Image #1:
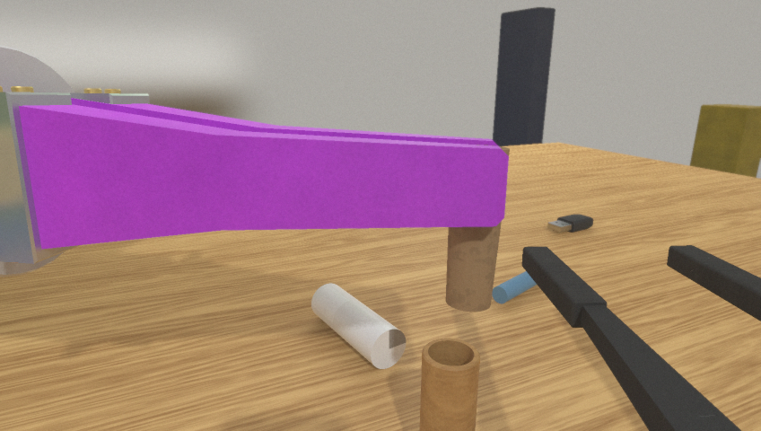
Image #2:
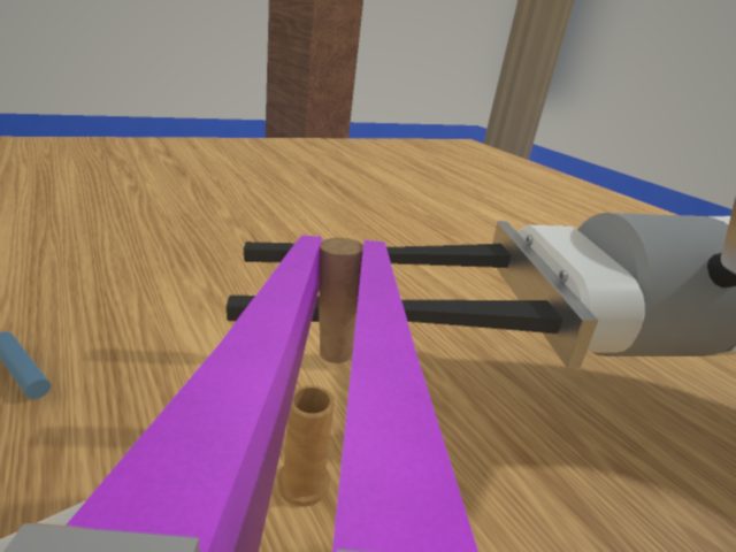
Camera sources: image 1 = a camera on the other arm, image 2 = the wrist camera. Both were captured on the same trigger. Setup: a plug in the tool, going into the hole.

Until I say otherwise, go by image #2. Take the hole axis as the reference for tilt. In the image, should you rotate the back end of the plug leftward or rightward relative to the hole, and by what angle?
Rightward, 3°
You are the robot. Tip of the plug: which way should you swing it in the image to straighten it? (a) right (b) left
b
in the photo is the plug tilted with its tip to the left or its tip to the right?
right
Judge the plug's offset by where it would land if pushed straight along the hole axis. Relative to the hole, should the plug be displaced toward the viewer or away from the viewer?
Toward the viewer
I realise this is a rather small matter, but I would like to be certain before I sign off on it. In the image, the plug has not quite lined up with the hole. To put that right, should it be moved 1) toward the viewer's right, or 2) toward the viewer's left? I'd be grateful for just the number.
2
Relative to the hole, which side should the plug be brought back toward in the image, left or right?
Left
